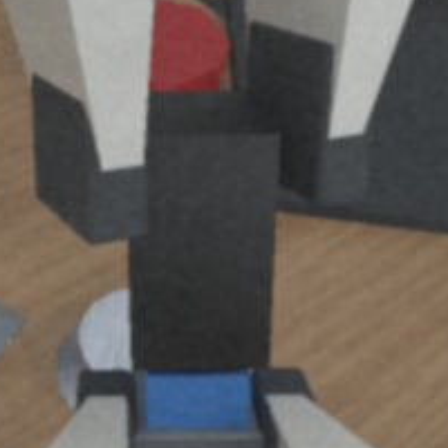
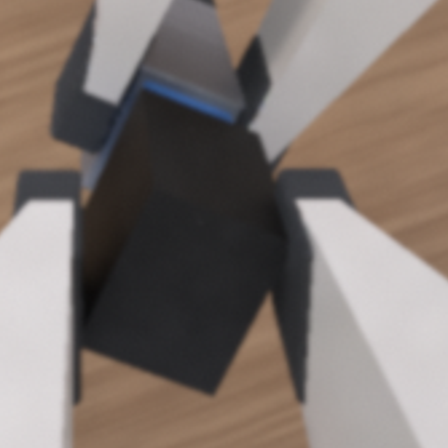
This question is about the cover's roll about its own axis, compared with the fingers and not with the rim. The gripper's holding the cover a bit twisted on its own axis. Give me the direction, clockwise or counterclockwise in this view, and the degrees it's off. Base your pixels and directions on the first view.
Clockwise, 23.5°
